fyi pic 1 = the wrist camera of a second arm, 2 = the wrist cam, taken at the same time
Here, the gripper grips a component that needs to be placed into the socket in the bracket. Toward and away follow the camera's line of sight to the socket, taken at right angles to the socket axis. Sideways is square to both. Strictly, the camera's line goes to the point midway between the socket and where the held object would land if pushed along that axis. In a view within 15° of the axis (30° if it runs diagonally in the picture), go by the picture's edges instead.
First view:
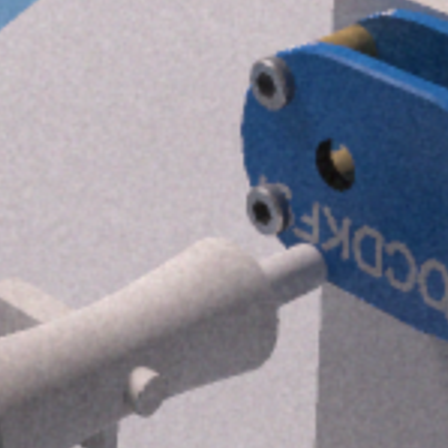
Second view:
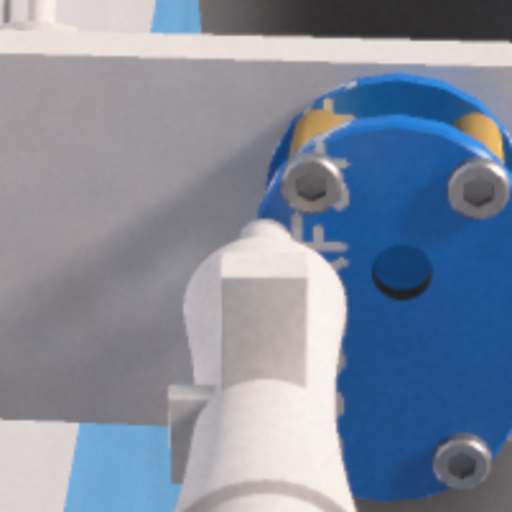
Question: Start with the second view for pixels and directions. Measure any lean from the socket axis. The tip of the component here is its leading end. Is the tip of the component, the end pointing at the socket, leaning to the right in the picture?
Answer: No
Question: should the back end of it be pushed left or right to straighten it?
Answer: left
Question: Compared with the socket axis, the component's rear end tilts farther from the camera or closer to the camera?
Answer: Farther
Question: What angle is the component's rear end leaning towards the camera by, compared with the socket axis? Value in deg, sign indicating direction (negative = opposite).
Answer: -3.2
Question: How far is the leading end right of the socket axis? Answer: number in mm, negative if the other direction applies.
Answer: -12.7
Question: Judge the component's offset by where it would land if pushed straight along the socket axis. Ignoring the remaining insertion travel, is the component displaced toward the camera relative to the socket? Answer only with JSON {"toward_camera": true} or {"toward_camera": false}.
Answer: {"toward_camera": true}
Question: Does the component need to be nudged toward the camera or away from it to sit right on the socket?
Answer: Away from it
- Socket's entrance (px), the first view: [335, 165]
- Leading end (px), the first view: [309, 265]
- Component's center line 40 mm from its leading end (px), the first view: [27, 398]
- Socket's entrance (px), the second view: [402, 272]
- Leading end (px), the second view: [264, 242]
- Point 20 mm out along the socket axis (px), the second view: [399, 369]
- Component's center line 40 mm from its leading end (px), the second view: [265, 491]
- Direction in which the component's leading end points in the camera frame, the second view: [-0.01, -0.50, 0.87]
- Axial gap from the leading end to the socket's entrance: 0.3 mm
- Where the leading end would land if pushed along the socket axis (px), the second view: [265, 240]
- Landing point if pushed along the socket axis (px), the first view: [311, 264]
